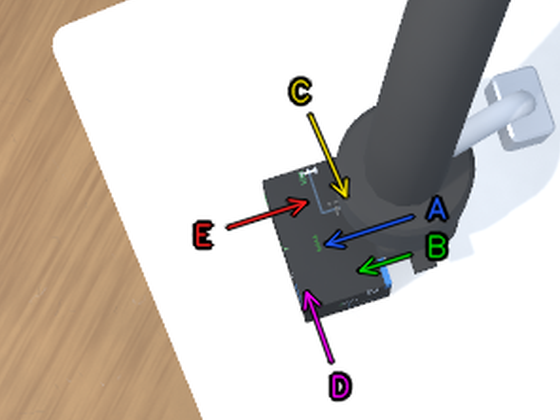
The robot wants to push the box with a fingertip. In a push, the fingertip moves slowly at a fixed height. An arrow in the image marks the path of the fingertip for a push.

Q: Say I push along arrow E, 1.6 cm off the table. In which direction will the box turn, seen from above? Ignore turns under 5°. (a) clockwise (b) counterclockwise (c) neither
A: a
